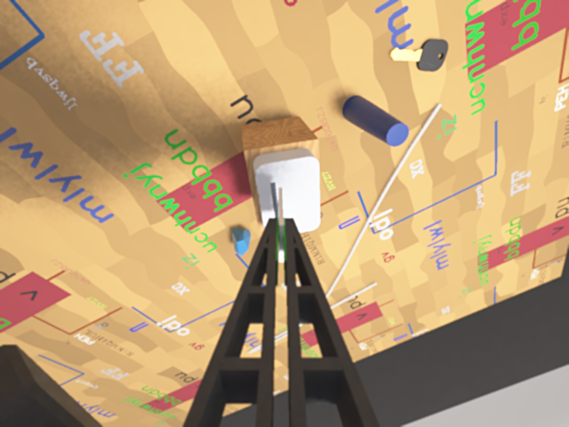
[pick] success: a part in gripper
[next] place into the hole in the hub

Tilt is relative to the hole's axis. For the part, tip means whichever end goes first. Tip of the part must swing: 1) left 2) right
1
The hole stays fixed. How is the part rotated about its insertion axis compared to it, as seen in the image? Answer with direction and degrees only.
clockwise 6 degrees
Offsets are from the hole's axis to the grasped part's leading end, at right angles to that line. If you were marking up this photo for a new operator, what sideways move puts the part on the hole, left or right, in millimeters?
Left, 2 mm
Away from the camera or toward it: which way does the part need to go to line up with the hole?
away
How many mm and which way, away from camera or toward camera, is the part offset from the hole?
4 mm toward the camera.
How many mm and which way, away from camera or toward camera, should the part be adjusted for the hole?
4 mm away from the camera.
